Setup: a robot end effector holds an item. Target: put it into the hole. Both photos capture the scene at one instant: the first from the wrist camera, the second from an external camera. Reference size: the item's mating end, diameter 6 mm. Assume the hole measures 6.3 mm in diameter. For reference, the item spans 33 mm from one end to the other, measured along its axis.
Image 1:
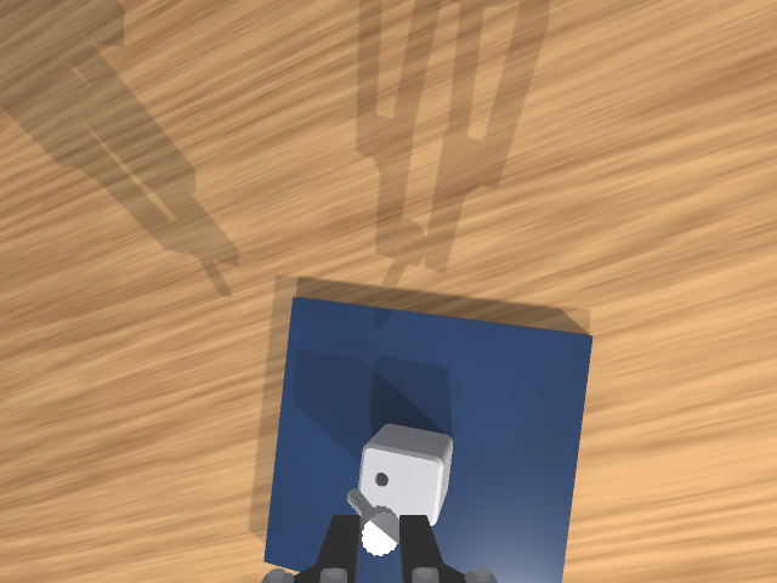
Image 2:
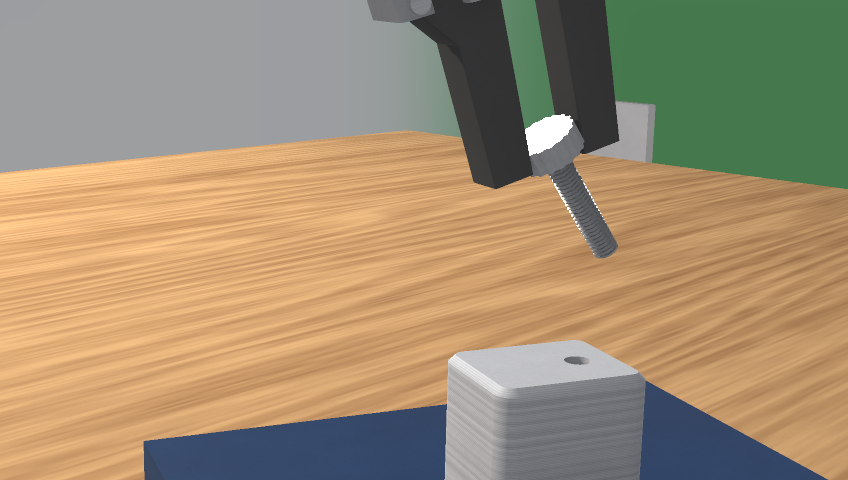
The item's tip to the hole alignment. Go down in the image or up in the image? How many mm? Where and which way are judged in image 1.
down, 2.8 mm

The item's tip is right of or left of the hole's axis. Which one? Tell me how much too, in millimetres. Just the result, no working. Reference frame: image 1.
left, 4.2 mm

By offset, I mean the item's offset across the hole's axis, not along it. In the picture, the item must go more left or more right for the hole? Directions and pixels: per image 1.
More right

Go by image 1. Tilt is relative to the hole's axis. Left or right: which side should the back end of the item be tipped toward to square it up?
Left

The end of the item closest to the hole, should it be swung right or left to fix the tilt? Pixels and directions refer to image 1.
It should be swung right.

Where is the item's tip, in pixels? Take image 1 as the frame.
(354, 495)

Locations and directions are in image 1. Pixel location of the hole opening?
(381, 479)

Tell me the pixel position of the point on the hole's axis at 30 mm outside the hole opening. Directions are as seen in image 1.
(360, 508)

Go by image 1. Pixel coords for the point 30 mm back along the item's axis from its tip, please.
(379, 530)

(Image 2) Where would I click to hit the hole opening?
(577, 360)

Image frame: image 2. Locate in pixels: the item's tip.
(606, 250)

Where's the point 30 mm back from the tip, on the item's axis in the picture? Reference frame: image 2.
(547, 144)

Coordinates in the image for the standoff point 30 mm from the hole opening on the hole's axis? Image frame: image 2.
(584, 231)

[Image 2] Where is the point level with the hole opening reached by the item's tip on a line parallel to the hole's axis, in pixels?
(600, 361)

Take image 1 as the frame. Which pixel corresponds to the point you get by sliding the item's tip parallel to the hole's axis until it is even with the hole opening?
(372, 472)
